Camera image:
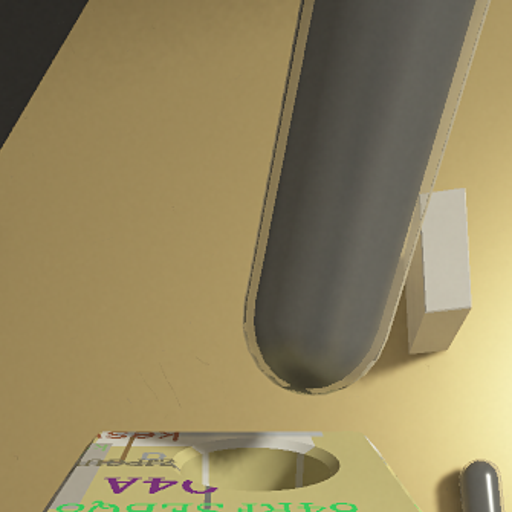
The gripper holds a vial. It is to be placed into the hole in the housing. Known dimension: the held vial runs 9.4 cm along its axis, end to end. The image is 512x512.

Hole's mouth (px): [255, 461]
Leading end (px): [298, 390]
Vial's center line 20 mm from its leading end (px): [335, 237]
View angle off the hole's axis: 72 degrees
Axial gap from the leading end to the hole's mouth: 9.9 mm
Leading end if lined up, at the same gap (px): [256, 393]
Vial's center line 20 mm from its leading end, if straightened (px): [305, 234]
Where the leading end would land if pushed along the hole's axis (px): [295, 457]
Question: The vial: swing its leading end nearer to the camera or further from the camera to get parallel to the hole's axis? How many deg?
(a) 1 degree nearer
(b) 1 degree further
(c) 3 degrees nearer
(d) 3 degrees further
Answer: c
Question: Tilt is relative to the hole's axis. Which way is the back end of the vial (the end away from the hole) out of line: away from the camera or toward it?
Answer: Toward it
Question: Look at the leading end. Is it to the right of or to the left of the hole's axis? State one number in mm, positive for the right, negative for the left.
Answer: +5.9
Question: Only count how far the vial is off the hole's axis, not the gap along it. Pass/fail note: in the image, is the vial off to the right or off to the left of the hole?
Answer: Off to the right
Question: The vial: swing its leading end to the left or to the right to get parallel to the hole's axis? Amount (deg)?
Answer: 11 degrees right
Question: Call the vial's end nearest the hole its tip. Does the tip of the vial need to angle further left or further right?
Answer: Further right
